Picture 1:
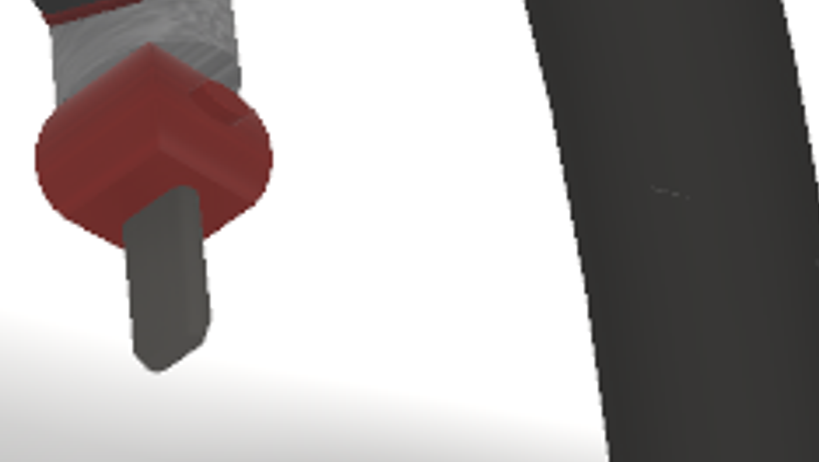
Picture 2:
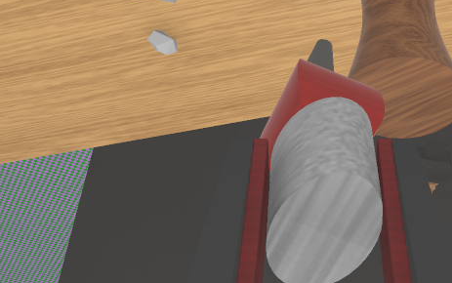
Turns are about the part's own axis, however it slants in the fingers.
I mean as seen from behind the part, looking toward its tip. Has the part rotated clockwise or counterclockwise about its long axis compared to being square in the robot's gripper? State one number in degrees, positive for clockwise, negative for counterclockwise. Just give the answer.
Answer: 25
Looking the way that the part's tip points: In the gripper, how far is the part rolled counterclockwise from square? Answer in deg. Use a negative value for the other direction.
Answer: -25
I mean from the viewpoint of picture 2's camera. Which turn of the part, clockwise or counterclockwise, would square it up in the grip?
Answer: Counterclockwise
